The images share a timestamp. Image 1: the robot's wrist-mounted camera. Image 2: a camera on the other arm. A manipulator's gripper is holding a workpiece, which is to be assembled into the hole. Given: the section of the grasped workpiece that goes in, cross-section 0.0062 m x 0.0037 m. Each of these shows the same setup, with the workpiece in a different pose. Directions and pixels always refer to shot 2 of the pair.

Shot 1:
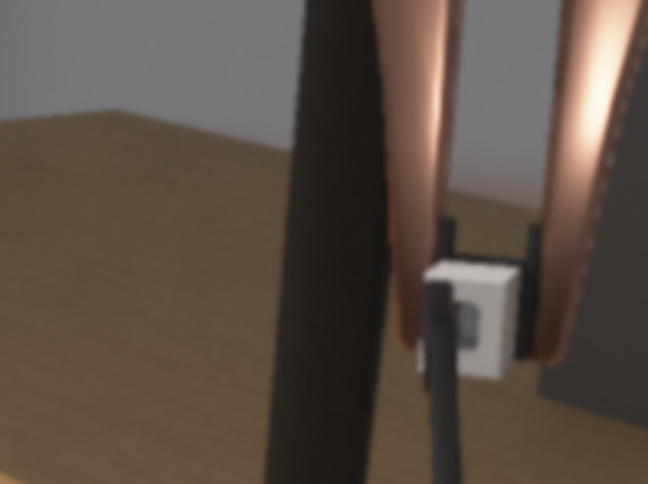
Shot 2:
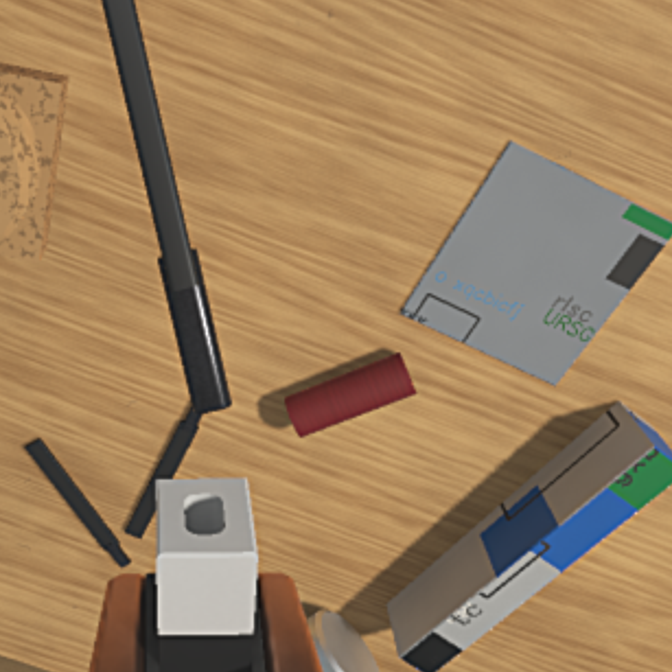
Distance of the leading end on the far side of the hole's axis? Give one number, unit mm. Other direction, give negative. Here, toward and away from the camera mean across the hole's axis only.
-6.3

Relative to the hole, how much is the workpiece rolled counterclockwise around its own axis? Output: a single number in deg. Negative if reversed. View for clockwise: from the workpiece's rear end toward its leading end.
+1

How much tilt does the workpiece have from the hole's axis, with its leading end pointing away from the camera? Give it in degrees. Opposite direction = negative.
-23
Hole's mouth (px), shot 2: (204, 513)
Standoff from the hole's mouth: 19.3 mm

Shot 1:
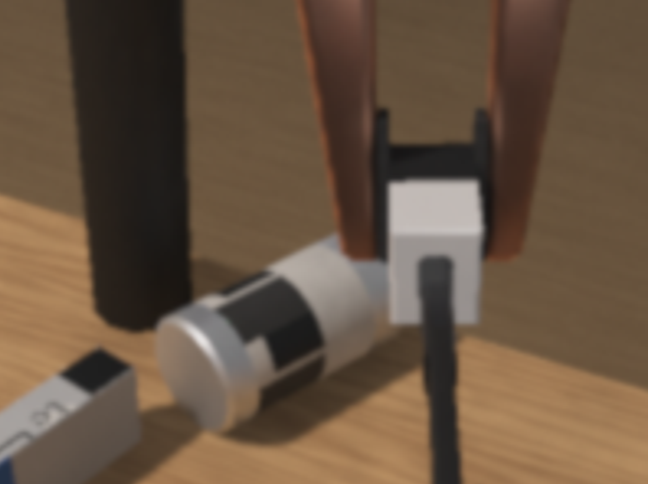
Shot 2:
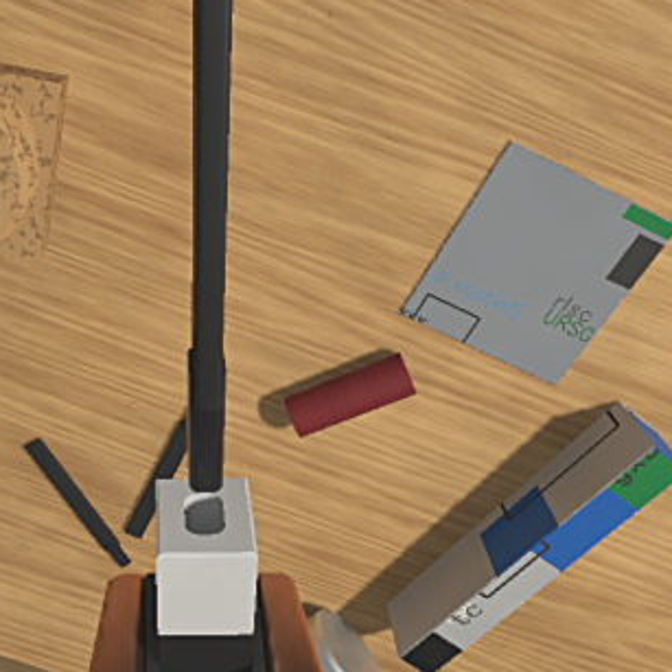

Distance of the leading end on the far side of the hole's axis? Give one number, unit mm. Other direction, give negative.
-0.2

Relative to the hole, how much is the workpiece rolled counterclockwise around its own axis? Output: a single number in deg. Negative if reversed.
0

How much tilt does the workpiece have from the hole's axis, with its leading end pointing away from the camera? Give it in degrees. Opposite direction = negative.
0
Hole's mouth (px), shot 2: (204, 513)
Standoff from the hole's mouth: 5.8 mm

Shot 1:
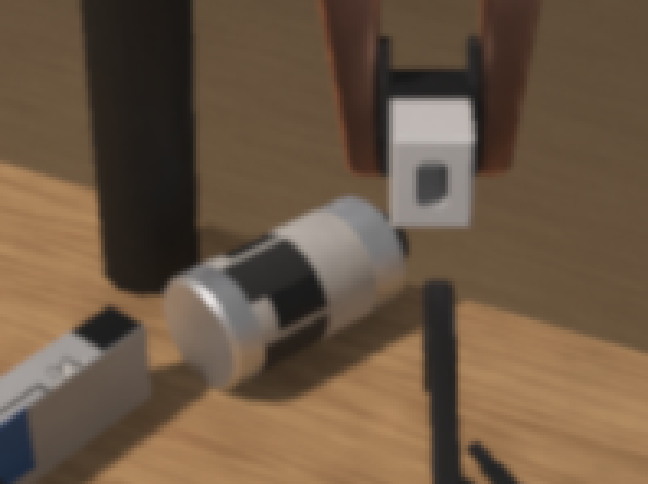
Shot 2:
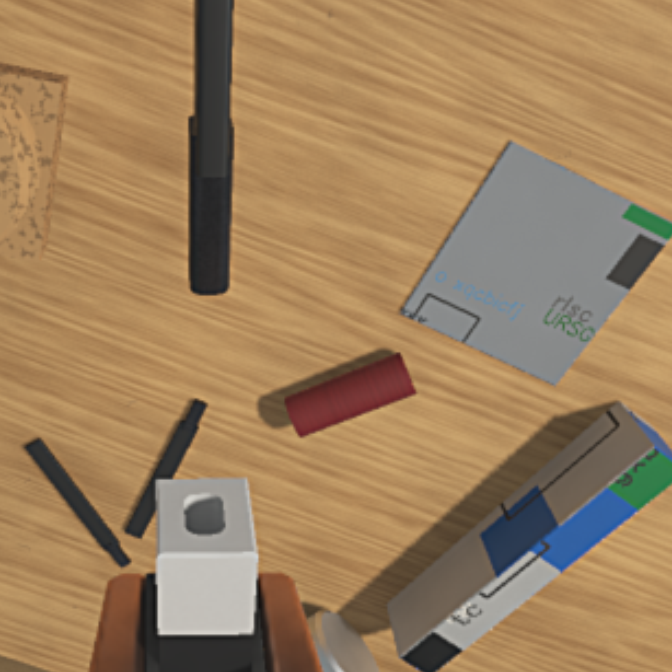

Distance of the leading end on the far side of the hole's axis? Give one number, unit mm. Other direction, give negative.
0.0

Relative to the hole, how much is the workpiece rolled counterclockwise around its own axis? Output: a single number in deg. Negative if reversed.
0

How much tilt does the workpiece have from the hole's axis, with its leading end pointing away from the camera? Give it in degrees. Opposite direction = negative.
0
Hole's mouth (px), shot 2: (204, 513)
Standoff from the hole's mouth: 29.3 mm

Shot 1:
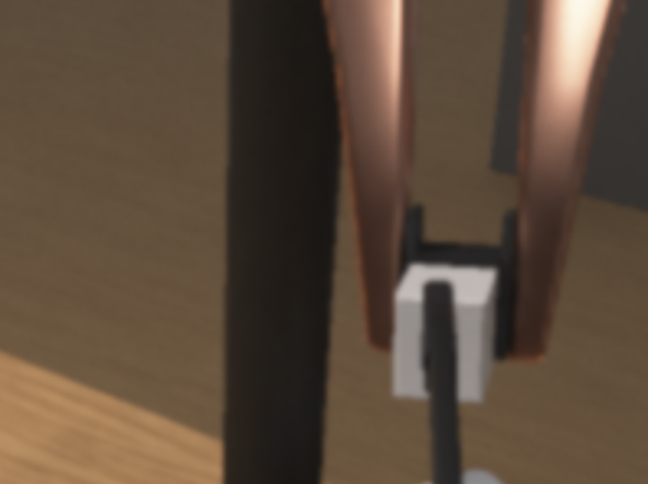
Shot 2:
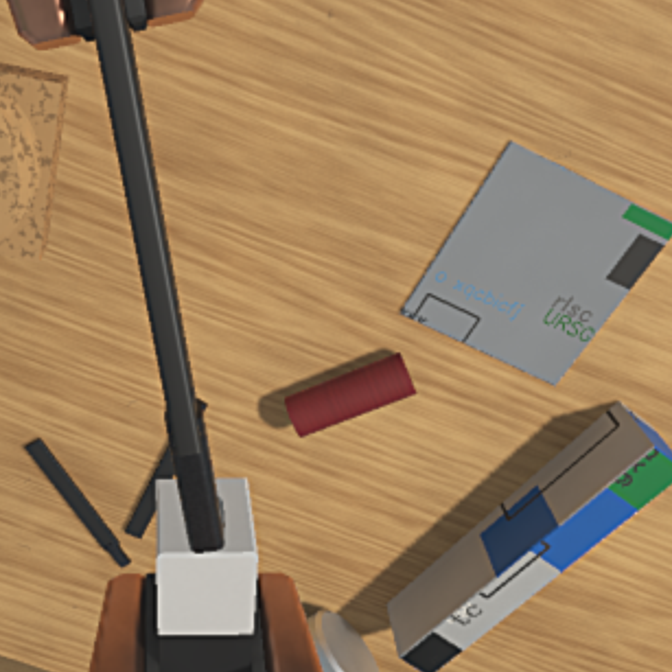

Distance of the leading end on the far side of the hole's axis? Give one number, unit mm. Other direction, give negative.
-7.5

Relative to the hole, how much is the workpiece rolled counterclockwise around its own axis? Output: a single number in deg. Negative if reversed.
0

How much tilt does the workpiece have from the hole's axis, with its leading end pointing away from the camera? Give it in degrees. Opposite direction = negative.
-13
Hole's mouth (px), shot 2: (204, 513)
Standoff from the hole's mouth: 3.2 mm

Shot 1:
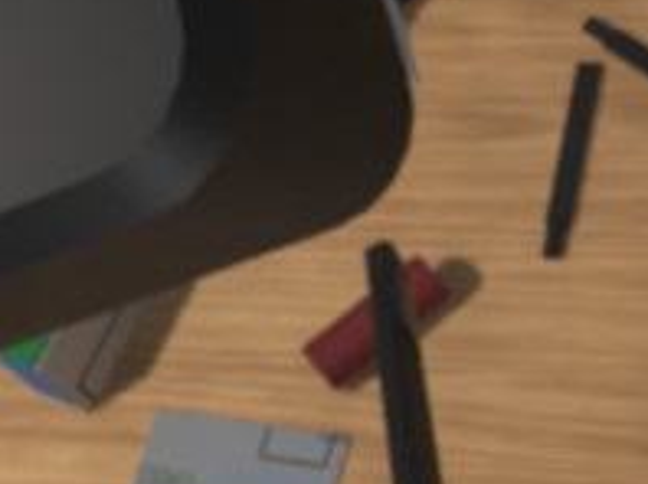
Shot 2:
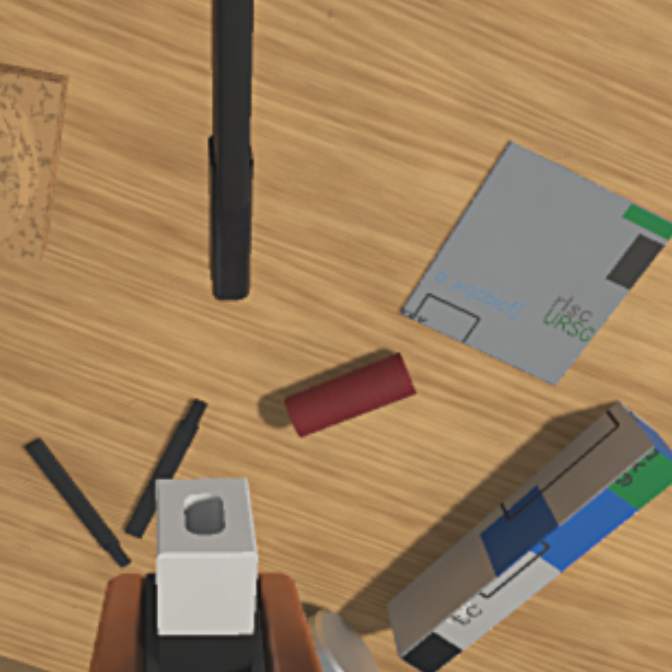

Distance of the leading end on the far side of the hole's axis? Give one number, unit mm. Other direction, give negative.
+4.1

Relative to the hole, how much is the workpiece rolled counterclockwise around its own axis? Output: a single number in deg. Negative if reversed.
+1

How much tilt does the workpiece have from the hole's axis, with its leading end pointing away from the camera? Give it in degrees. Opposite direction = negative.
+13
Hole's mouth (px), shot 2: (204, 513)
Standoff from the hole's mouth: 27.2 mm
